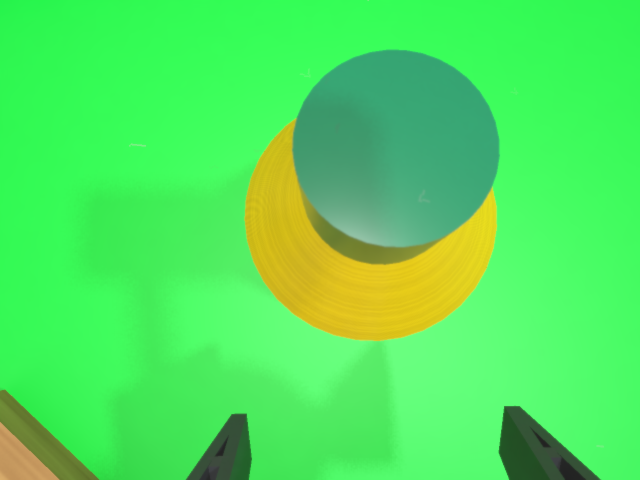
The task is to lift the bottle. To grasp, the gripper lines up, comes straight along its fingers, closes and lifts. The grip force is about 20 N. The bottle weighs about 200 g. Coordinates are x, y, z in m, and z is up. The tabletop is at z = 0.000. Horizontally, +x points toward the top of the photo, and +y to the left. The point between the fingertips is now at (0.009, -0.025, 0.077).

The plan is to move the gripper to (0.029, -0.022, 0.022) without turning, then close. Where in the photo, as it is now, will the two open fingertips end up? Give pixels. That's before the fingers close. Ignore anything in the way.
(269, 341) and (438, 336)

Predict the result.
A finger catches its edge, and pushes it aside.

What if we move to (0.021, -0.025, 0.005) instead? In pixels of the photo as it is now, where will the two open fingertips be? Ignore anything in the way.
(280, 360) and (435, 355)

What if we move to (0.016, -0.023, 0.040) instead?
(264, 383) and (454, 378)

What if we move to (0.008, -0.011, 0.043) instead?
(223, 411) and (418, 405)

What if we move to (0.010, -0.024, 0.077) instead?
(246, 429) and (497, 422)

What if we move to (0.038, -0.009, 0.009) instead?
(240, 317) and (396, 312)

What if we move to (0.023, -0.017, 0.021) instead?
(256, 357) and (424, 352)
